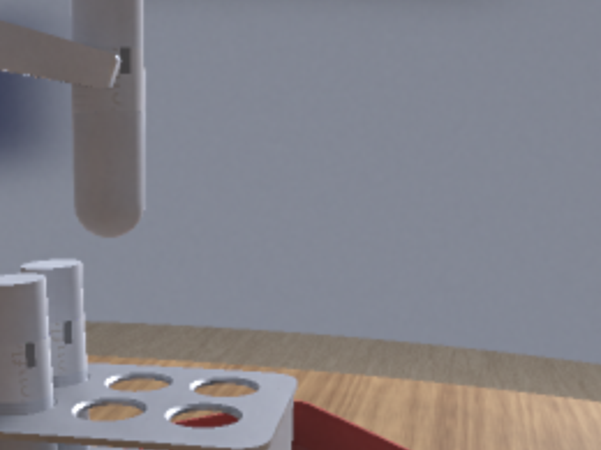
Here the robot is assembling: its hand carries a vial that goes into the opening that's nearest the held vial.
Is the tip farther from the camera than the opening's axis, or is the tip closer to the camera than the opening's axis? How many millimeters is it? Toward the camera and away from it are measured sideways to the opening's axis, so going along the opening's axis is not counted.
Unclear from this view: probably between 5.0 mm closer and 6.0 mm farther. I'd look again from closer, or from another side.

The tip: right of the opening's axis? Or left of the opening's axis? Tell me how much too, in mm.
right, 2.3 mm

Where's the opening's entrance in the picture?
(109, 408)

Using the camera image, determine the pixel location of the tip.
(110, 237)

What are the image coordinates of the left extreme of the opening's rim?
(75, 410)

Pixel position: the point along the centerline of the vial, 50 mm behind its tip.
(107, 70)

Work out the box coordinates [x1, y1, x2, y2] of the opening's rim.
[75, 398, 144, 420]

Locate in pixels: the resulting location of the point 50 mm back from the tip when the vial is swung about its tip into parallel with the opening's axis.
(105, 69)

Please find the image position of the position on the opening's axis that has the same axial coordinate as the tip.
(102, 238)
